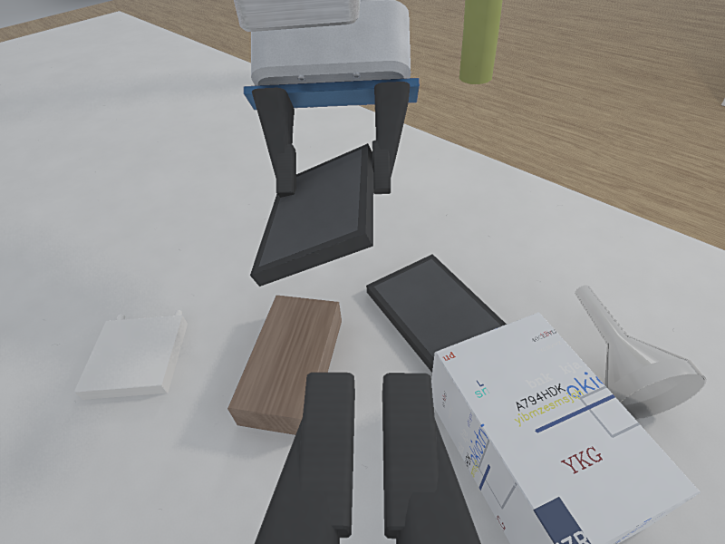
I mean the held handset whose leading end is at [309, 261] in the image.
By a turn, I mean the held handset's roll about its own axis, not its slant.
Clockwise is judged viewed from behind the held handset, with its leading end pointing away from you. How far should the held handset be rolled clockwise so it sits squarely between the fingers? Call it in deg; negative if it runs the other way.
-22

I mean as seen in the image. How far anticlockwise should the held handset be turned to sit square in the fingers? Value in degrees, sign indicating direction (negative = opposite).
-22

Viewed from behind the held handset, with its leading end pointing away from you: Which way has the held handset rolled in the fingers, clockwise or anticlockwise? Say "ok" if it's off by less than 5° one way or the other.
Clockwise
